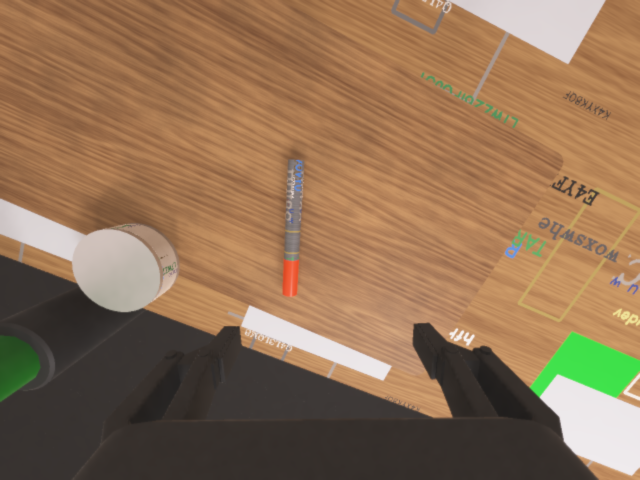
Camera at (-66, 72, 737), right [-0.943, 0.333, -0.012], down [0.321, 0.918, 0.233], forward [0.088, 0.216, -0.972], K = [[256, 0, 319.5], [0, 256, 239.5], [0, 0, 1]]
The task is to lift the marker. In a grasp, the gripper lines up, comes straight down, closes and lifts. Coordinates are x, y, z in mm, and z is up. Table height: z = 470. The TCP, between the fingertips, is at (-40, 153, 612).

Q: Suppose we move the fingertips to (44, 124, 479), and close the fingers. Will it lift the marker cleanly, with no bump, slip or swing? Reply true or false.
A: false
